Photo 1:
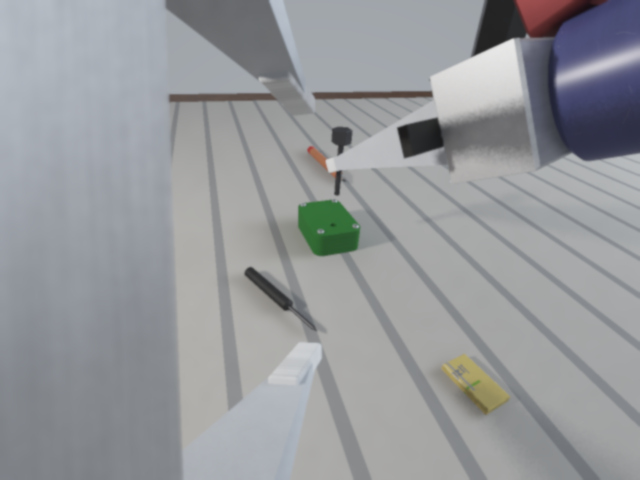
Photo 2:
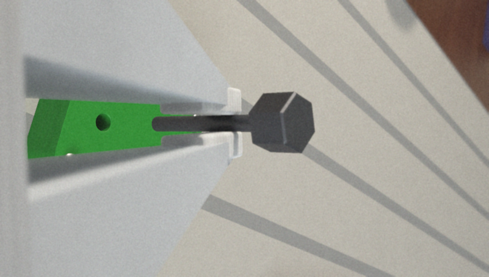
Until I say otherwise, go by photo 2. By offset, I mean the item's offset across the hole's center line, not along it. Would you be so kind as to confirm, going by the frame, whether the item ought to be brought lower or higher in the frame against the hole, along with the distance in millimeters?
Higher, 1.0 mm
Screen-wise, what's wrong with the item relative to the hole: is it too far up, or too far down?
It's too far down on the screen.
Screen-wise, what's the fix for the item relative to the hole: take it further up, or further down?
Take it further up on the screen.
